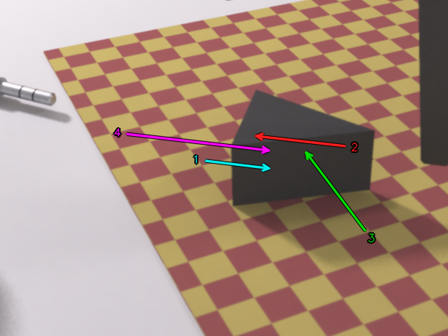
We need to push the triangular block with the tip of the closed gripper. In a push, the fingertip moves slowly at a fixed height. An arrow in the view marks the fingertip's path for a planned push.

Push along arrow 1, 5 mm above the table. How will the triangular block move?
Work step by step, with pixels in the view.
The push goes from (206, 160) to (268, 168).
In the view, it goes mostly right.
The center of mass is at (286, 150). Projected to the push's height, it's at (286, 170).
The push's line passes through the center of mass.
Pushing right, through the center of mass, slides it with almost no turn.
Answer: It slides along with almost no turn.
